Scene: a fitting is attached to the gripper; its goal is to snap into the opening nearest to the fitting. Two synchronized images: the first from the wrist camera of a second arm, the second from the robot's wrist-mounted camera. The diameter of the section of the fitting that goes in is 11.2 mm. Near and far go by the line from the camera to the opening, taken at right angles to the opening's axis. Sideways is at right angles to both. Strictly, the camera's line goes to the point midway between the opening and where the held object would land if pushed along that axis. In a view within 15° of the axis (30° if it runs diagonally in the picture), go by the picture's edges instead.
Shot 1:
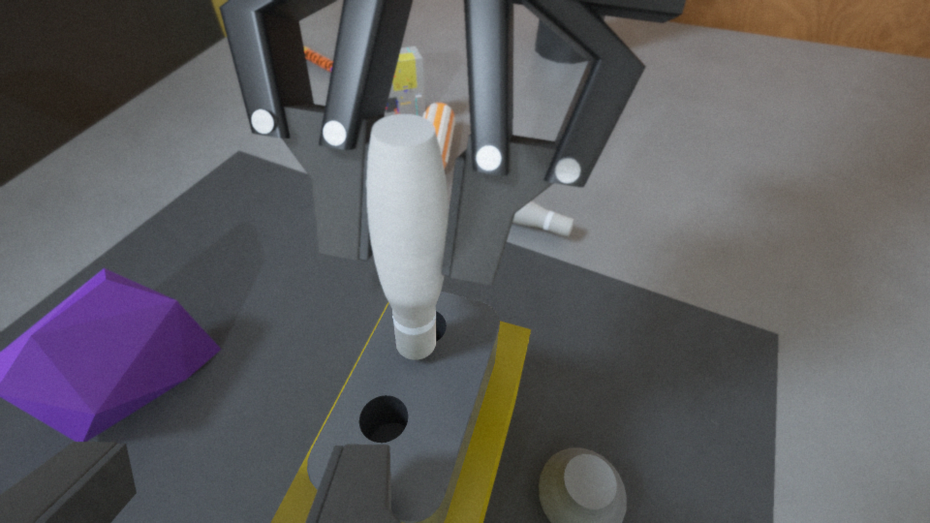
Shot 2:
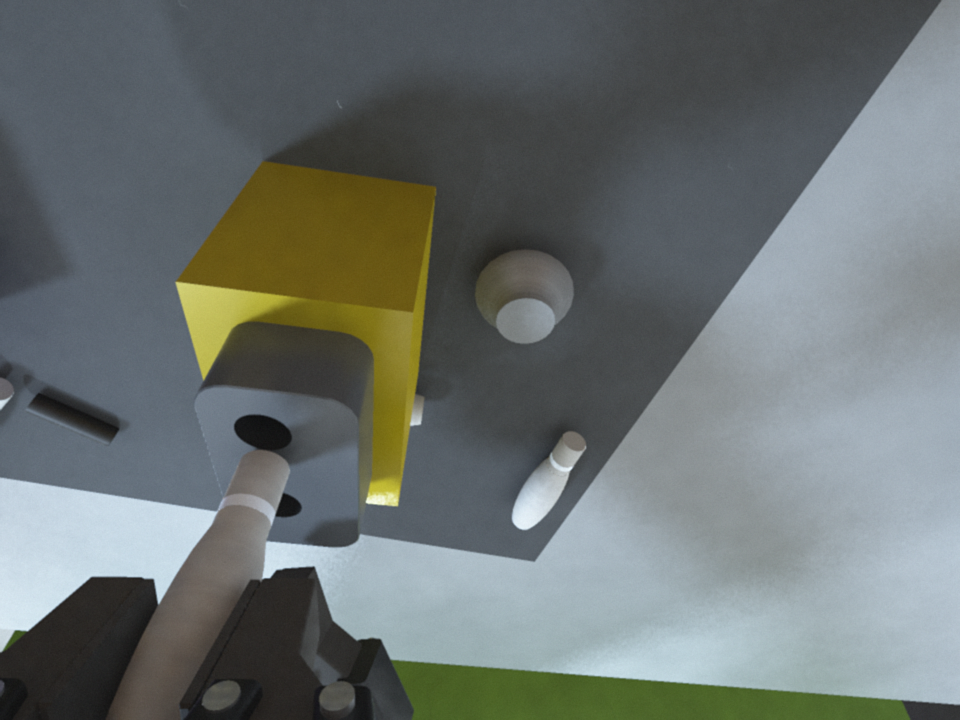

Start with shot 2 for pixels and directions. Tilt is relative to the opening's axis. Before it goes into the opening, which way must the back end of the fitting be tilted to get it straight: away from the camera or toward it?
The back end must be tilted 4° away from the camera.
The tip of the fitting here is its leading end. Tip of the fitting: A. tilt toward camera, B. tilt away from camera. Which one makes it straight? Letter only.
A
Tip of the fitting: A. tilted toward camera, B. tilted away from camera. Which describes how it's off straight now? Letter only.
B
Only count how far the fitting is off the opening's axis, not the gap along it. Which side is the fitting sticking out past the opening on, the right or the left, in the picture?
right
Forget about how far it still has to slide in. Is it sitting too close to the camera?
No
